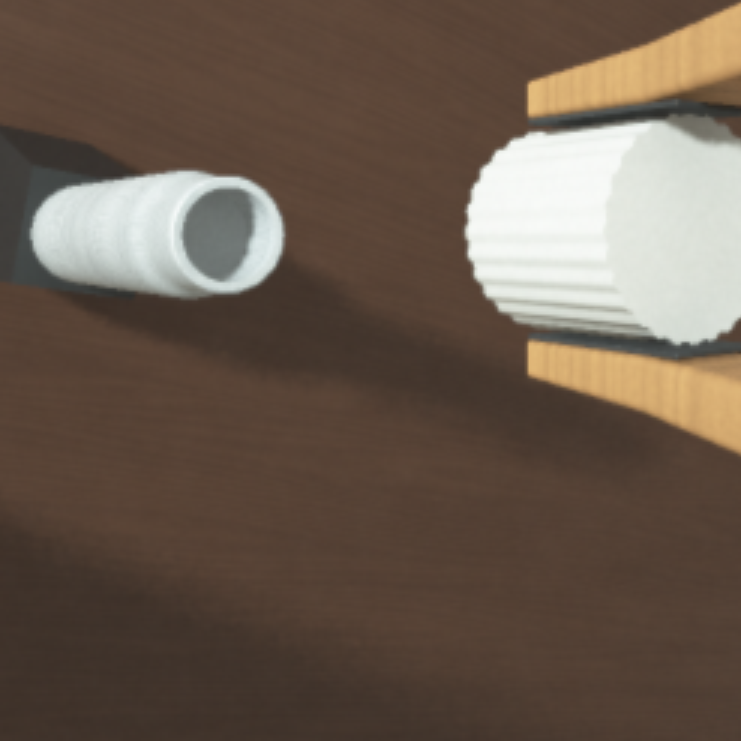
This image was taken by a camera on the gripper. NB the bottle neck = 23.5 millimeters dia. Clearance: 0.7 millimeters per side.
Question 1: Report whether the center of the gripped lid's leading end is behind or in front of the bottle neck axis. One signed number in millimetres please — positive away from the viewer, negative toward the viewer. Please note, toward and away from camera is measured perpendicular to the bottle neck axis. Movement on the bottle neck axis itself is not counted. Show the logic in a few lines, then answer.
Leading end at (549, 230), bottle neck at (229, 234)
Gap along the axis ≈ 80.5 mm
Pushed straight on, it lands at (315, 231)
Its miss has a component of 85.7 px away from the viewer
Scale that way ≈ 4.62 px/mm
Offset = 85.7 / 4.62 = 18.5 mm
=> +18.5
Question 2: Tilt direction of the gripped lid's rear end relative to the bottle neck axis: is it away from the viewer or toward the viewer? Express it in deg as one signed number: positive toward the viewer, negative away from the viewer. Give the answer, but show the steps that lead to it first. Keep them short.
Leading end at (549, 230)
30 mm back along its center line: (689, 228)
If it were straight, that would be at (693, 229)
The difference has a component of 3.2 px toward the viewer
At about 5.57 px/mm, that's 3.2 / 5.57 = 0.6 mm
Its rear end leans asin(0.6 / 30) = 1° that way, so its leading end points away from the viewer
=> +1
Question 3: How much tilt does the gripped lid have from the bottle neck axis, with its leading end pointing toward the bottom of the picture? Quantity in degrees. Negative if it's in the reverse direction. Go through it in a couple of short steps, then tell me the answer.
Leading end at (549, 230)
30 mm back along its center line: (689, 228)
If it were straight, that would be at (693, 229)
The difference has a component of 0.9 px toward the top of the picture
At about 7.85 px/mm, that's 0.9 / 7.85 = 0.1 mm
Its rear end leans asin(0.1 / 30) = 0° that way
=> 0
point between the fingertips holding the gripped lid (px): (568, 229)
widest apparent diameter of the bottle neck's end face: 112 px
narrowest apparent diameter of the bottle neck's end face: 109 px
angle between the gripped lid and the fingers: 2°
